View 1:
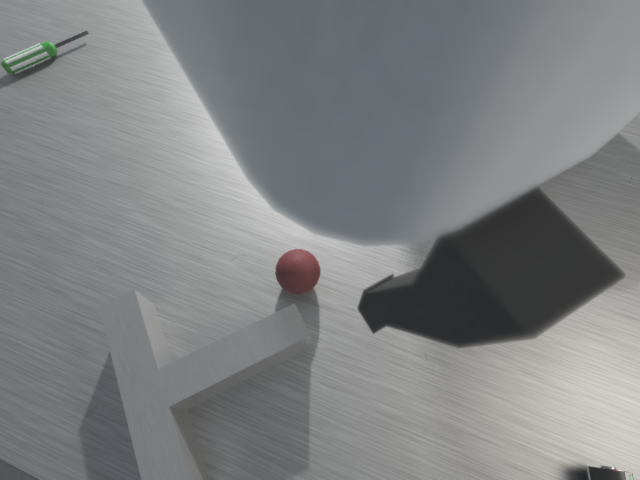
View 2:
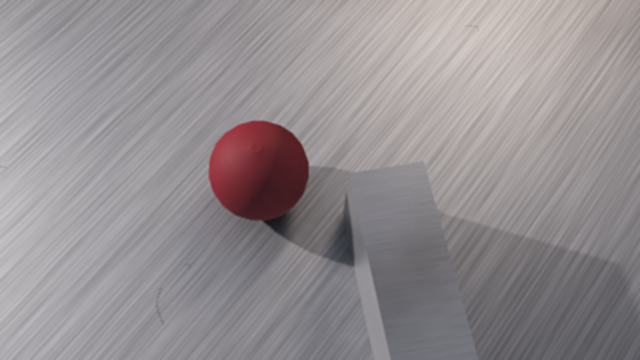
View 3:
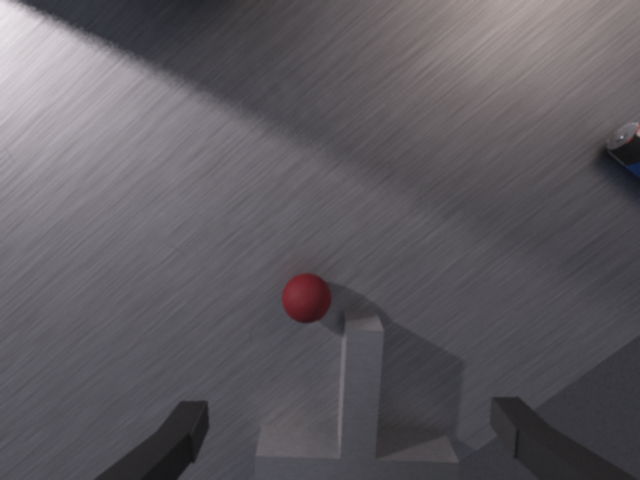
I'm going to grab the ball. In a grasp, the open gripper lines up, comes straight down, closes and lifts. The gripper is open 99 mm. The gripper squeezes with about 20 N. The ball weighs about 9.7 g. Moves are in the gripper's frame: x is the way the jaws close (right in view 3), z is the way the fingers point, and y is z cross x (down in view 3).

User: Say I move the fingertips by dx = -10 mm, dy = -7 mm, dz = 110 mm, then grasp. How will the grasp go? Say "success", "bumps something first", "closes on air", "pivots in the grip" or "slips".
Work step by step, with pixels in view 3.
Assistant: Open fingertips: (237, 299) and (401, 297)
Their height above the table: 28 mm
Way in: clear.
The fingers overlap it by 4 mm from their tips.
They meet a corner or a slope.
That's too steep for friction to hold.
Answer: slips

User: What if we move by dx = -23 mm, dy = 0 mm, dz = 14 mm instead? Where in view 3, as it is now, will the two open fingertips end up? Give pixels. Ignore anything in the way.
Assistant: (159, 393) and (416, 390)

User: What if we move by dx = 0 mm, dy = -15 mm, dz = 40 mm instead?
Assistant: (230, 329) and (455, 326)

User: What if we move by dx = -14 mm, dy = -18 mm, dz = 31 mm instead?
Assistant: (191, 333) and (430, 330)

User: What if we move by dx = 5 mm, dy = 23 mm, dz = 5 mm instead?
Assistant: (228, 462) and (494, 458)

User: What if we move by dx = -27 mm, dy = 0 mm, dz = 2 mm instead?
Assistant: (133, 412) and (412, 409)

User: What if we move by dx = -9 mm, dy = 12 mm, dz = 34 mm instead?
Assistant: (208, 392) and (435, 390)
